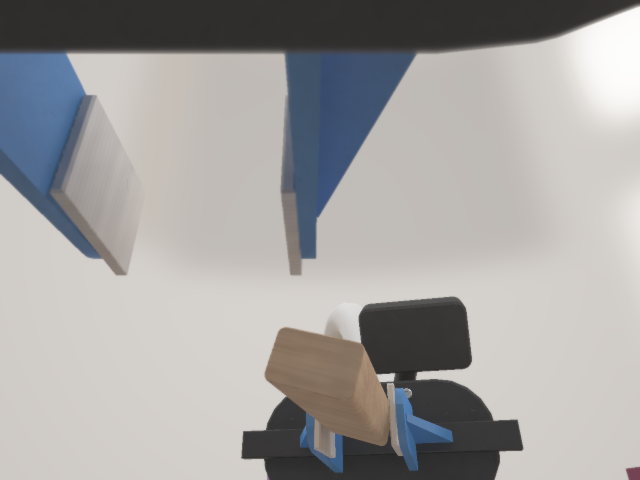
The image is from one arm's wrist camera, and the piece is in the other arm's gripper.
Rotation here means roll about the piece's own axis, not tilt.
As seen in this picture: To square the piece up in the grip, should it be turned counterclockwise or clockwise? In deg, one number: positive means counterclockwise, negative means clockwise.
16.6

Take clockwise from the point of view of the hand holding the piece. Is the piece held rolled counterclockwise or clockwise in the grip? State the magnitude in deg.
16.6° counterclockwise

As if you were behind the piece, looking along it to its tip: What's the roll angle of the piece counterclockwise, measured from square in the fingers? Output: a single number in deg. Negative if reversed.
16.6
